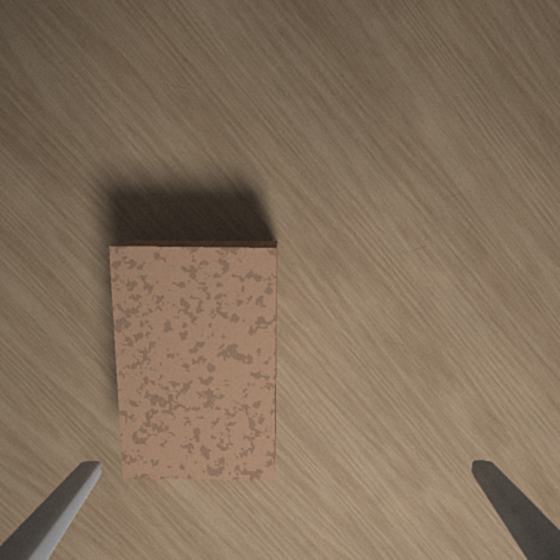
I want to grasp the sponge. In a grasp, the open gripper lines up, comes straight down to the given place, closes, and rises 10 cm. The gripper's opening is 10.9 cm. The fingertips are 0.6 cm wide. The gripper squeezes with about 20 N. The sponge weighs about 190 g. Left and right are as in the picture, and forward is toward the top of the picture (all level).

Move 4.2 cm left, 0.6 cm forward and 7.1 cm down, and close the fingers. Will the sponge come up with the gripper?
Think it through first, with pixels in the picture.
Open fingertips: [71, 360] and [312, 359]
Their height above the table: 2.7 cm
Way in: clear.
The fingers overlap it by 0.3 cm from their tips.
Width at the pads: 7.0 cm
Once gripped, the pads press on it head-on.
Weight: about 190 g
Center of mass: [202, 357], 0.3 cm horizontally from the middle of where it's gripped
The pads can hold that.
Answer: Yes

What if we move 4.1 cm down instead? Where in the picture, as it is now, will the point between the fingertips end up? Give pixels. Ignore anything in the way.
[285, 404]

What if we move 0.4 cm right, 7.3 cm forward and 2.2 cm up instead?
[305, 221]

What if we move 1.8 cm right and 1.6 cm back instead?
[346, 516]

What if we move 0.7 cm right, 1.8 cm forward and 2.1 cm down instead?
[306, 381]

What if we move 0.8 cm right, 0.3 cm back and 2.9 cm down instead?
[308, 425]

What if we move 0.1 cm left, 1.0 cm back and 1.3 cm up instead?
[280, 527]

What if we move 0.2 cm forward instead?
[285, 460]
